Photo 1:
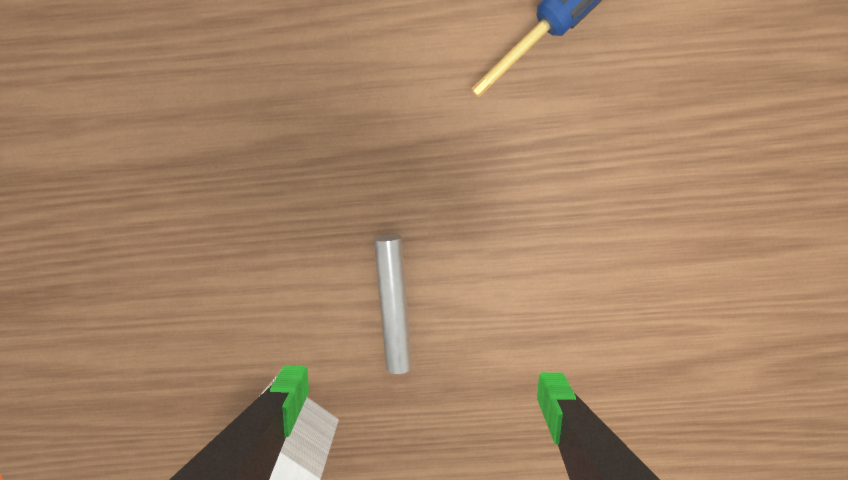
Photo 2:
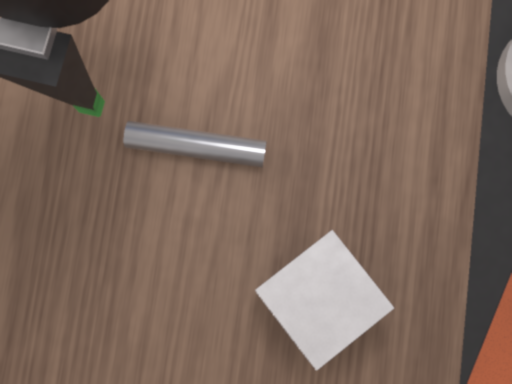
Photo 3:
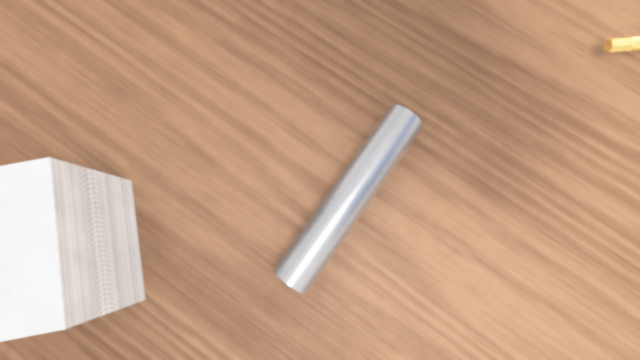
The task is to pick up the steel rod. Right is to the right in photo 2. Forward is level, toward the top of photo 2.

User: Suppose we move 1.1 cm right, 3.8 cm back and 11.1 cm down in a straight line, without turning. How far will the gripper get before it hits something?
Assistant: All the way
